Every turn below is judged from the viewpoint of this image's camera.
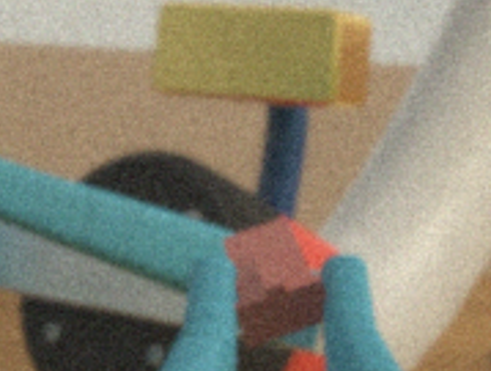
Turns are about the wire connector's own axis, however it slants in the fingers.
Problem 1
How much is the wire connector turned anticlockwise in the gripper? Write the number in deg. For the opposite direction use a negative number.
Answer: 17
